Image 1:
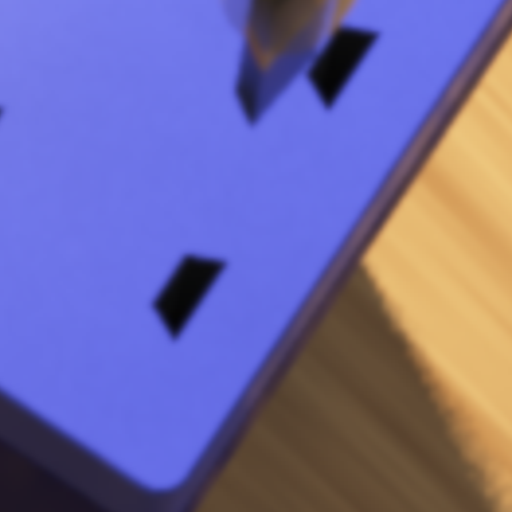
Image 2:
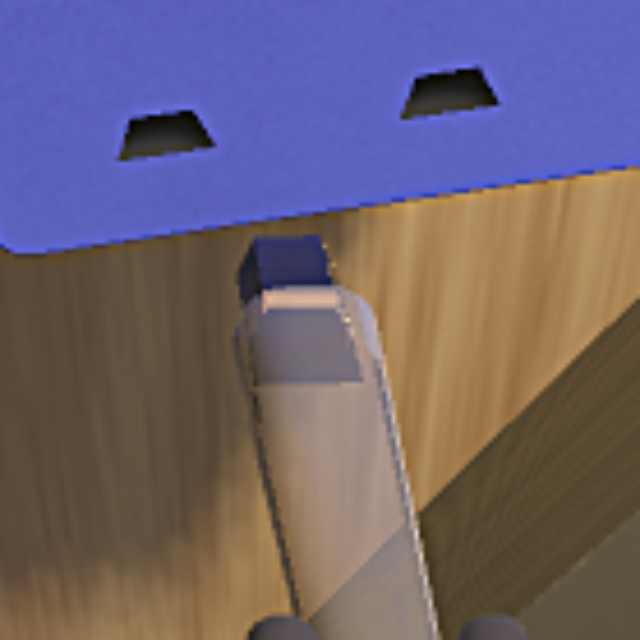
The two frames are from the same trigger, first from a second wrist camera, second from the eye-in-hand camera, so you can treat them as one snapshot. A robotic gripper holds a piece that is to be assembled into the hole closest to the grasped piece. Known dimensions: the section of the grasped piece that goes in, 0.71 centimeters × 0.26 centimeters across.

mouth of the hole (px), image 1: [185, 290]
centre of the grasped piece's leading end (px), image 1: [269, 82]
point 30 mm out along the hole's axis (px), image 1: [216, 145]
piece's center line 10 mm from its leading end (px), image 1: [283, 15]
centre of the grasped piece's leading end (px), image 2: [286, 253]
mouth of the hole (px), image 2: [164, 134]
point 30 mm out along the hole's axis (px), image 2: [182, 298]
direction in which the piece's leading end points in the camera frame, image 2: [-0.06, -0.63, 0.77]
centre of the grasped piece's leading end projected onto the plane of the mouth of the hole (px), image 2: [256, 119]
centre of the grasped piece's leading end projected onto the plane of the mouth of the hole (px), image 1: [234, 214]
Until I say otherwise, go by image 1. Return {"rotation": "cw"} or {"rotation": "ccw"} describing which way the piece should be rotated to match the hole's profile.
{"rotation": "ccw"}
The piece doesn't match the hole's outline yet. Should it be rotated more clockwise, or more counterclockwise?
It should be rotated more counterclockwise.
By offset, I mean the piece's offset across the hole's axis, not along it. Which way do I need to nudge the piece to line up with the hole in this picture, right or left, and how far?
Left, 2.6 mm
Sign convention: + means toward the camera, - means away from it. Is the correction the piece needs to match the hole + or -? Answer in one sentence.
The correction is +.
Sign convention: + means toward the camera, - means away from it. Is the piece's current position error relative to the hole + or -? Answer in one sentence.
The error is -.
